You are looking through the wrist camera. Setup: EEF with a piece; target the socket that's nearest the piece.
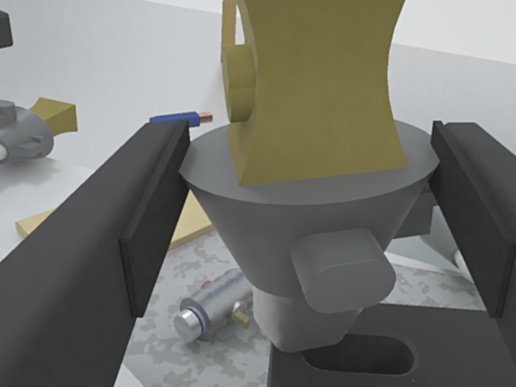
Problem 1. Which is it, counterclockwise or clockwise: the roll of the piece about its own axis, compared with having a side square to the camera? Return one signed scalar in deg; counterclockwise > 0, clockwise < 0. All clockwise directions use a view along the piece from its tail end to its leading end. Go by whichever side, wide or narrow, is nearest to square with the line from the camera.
15.0
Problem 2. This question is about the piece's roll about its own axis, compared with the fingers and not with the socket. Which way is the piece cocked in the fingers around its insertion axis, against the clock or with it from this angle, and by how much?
Against the clock, 13.2°
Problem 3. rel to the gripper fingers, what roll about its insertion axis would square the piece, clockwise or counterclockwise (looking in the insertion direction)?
clockwise
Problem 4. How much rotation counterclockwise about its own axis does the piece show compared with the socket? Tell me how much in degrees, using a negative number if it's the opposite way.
13.2
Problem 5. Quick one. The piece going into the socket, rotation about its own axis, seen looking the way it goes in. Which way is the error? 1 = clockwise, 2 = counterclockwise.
2
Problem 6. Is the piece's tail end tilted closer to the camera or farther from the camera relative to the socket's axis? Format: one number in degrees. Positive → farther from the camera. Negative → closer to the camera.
-1.1
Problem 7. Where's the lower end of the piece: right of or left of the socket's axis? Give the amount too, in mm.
Left, 11 mm
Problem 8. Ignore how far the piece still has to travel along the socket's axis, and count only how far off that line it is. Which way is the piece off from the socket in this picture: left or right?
left
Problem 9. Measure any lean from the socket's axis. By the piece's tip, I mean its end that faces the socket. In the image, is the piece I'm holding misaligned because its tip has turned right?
Yes
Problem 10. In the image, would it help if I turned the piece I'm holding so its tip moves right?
No
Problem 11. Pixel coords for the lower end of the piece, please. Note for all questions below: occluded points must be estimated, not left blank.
(309, 337)
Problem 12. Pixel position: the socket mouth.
(358, 349)
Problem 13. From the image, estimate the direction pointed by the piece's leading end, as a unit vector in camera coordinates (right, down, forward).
[0.00, 0.91, 0.41]
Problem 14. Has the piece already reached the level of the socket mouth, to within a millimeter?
Yes
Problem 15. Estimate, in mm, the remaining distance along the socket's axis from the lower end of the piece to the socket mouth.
1 mm
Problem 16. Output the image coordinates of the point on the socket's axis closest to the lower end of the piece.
(358, 346)
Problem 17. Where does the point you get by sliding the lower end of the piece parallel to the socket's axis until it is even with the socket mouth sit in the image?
(308, 340)
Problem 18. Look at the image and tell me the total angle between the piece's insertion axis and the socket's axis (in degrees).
5.3°
